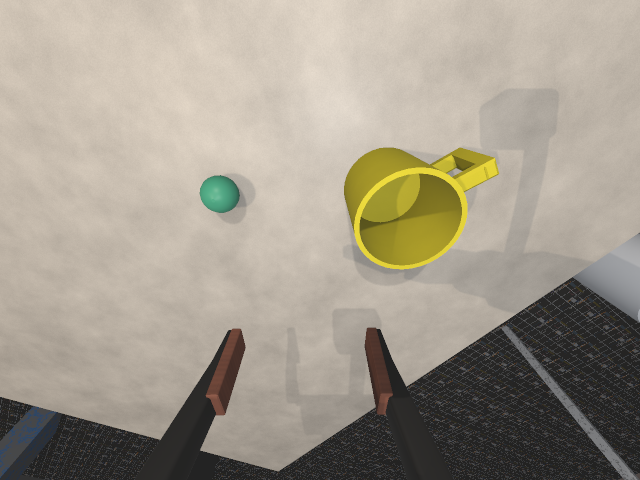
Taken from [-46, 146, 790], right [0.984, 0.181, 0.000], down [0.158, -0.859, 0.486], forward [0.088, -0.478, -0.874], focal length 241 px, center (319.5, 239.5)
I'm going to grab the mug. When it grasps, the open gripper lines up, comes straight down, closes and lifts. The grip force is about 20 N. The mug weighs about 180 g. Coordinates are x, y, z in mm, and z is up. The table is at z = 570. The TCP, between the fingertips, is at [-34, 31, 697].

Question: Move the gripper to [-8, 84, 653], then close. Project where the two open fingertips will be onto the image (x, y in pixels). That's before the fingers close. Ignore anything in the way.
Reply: [306, 228] and [415, 227]

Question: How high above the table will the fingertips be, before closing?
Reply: 83 mm

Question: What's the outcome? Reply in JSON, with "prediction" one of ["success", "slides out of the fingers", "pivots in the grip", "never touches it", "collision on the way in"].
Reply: {"prediction": "never touches it"}

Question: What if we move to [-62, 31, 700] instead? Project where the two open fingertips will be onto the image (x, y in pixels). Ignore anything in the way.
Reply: [189, 335] and [315, 334]

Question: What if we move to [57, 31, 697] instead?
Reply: [396, 356] and [511, 355]

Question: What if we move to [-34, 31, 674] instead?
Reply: [253, 307] and [359, 306]

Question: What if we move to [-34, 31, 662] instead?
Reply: [257, 295] and [357, 294]
